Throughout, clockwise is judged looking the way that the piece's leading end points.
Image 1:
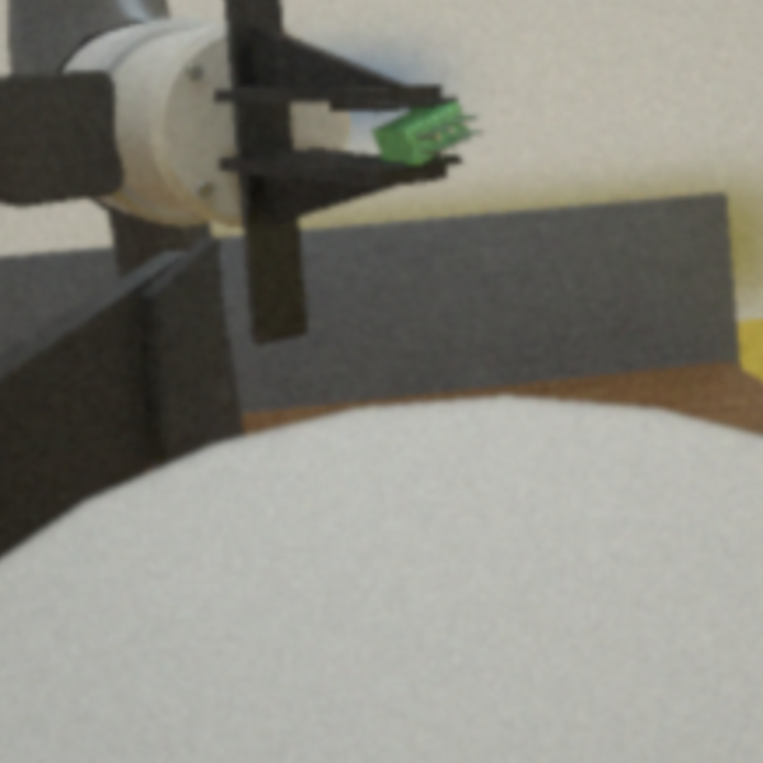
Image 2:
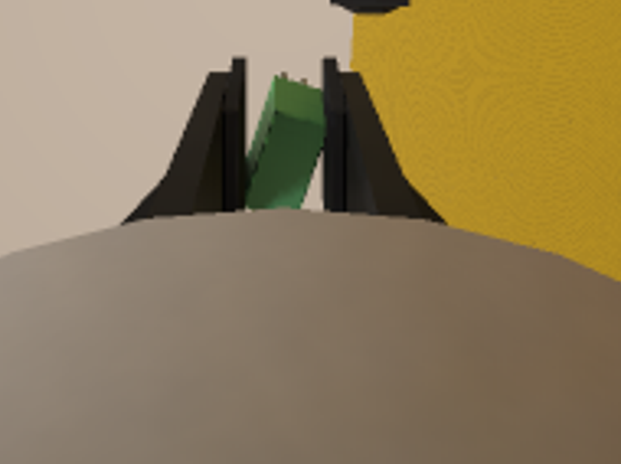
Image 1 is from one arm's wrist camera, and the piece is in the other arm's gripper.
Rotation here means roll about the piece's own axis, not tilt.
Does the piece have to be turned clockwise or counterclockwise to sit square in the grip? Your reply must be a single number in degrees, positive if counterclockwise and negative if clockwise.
18
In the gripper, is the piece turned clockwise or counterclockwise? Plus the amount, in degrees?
clockwise, 18 degrees
